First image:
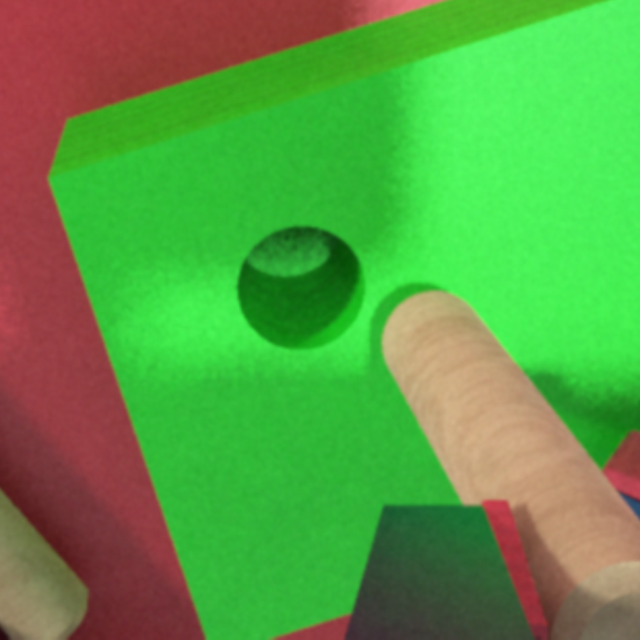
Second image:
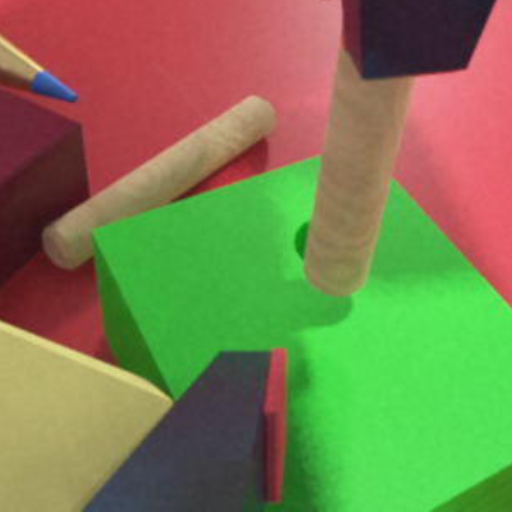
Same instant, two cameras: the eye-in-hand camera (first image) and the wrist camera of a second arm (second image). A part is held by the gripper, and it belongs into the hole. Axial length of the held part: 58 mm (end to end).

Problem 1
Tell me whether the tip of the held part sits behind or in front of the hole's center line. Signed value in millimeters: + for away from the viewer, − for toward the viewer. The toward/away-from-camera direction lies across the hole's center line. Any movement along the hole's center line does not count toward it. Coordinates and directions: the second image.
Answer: -12
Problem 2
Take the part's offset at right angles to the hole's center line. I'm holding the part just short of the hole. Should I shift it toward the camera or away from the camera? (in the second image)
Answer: I should shift it away from the camera.
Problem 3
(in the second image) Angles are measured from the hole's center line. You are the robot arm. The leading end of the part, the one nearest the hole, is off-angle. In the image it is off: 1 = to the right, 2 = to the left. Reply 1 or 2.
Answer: 2
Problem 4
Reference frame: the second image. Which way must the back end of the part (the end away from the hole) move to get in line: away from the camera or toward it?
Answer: Away from the camera
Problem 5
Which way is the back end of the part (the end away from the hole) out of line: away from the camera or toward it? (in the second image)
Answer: Toward it
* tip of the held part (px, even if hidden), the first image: (430, 337)
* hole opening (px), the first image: (301, 288)
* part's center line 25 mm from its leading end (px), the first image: (496, 437)
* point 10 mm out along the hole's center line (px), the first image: (309, 323)
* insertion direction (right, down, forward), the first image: [-0.05, -0.15, 0.99]
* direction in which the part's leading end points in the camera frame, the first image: [-0.11, -0.12, 0.99]
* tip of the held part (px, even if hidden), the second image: (334, 275)
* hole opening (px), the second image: (331, 242)
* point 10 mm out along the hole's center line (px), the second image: (337, 197)
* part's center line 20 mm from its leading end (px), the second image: (353, 178)
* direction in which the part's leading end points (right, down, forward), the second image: [-0.12, 0.76, 0.64]
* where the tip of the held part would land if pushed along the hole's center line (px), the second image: (330, 301)
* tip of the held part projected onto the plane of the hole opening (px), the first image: (421, 316)
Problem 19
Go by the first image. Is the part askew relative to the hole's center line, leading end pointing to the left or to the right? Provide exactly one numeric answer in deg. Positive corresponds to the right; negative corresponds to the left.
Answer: -3.6
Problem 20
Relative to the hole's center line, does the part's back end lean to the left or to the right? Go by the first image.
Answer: right
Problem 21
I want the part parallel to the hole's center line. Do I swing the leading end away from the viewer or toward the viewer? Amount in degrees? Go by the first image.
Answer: toward, 0.6 degrees
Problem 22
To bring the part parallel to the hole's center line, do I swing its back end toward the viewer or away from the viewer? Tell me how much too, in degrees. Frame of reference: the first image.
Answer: away, 0.6 degrees
